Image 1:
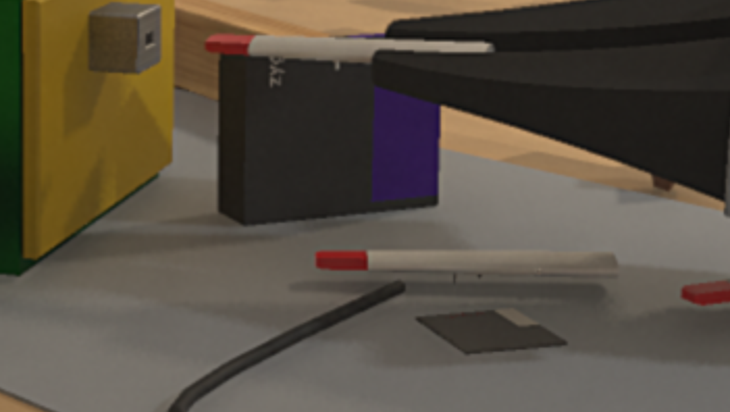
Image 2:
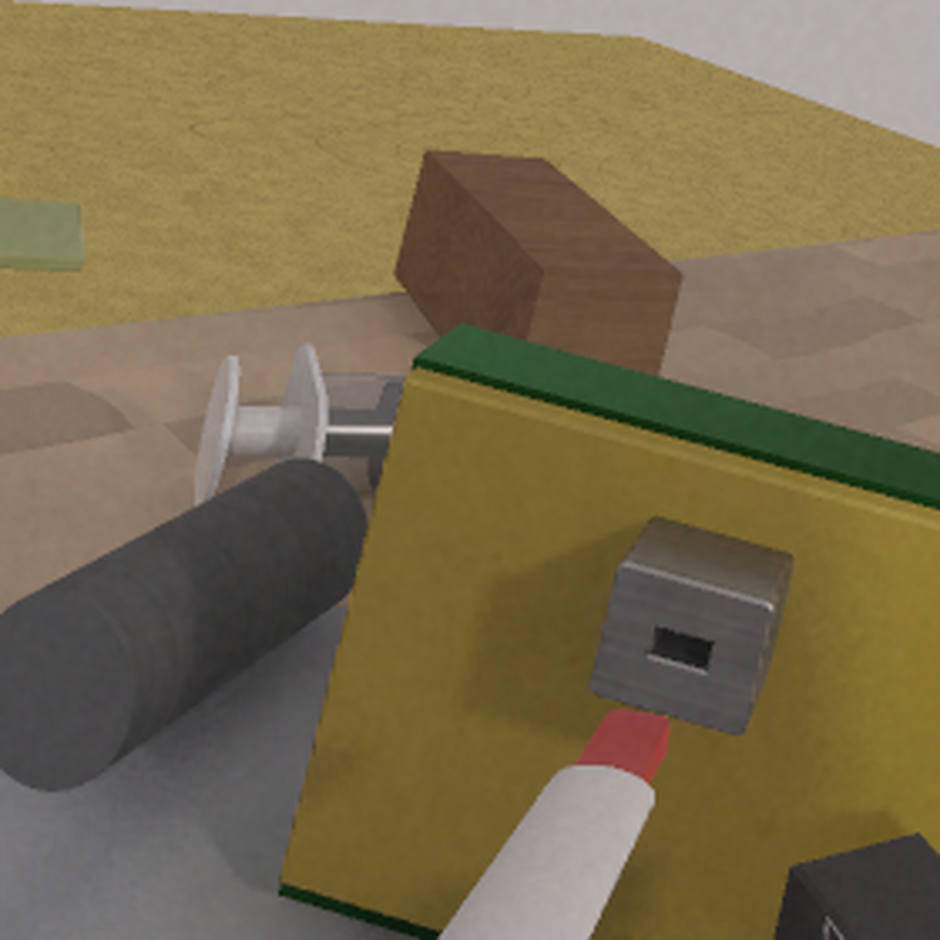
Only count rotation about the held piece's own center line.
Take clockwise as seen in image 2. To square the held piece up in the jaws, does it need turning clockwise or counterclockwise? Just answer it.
counterclockwise
